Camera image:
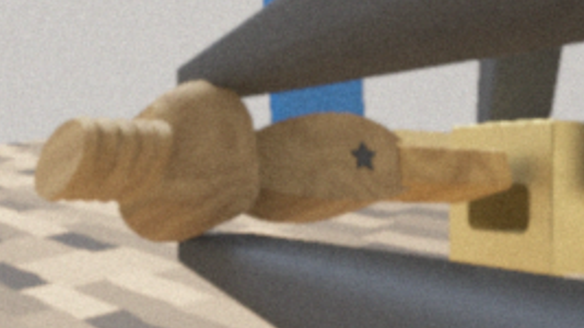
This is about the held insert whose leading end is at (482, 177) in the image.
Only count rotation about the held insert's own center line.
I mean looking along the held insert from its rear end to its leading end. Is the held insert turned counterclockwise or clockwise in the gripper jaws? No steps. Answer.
counterclockwise
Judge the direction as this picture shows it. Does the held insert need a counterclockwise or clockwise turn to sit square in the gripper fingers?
clockwise
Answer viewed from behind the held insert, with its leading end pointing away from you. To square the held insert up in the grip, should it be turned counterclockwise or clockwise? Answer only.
clockwise
